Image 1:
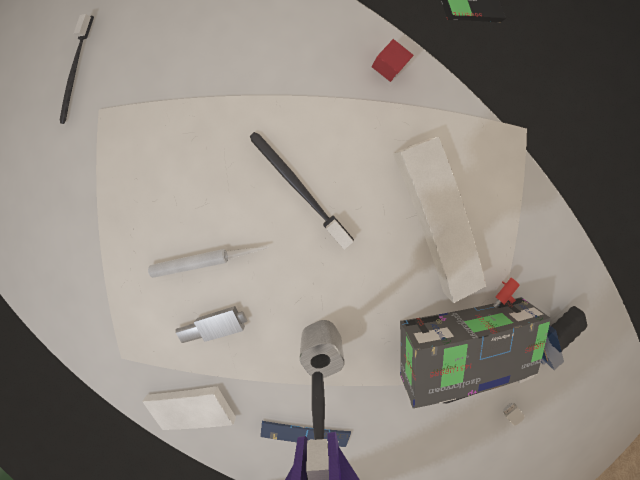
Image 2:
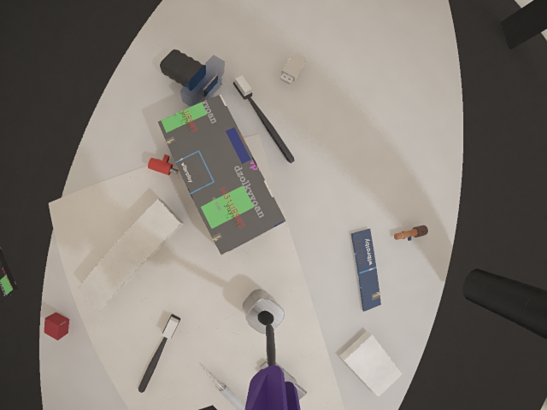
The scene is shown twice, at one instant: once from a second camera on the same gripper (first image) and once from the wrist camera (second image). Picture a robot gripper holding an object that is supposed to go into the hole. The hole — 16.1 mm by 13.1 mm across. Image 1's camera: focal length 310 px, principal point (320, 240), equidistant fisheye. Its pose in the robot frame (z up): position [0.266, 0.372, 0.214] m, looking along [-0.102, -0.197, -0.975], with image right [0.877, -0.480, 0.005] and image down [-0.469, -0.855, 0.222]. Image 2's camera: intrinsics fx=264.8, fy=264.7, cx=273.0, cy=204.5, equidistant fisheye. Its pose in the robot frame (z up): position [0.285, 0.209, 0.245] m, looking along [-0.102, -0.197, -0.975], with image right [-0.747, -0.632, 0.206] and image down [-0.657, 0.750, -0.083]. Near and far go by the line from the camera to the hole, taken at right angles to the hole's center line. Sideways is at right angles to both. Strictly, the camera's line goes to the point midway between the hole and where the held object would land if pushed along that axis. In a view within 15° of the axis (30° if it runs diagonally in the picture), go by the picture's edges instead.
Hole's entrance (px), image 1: (320, 361)
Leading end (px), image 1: (317, 373)
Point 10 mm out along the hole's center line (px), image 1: (320, 368)
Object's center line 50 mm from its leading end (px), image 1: (318, 410)
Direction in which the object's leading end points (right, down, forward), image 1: [-0.02, -0.04, 1.00]
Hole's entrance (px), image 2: (265, 318)
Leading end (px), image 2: (269, 326)
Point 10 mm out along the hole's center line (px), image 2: (267, 321)
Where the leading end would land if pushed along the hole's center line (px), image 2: (266, 320)
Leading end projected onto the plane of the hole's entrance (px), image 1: (317, 361)
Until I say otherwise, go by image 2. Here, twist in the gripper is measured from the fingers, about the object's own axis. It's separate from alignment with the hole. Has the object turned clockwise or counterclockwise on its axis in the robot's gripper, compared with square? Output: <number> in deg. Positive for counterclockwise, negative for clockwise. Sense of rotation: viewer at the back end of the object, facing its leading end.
-5
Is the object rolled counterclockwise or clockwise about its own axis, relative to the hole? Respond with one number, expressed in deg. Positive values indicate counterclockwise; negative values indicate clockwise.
-23
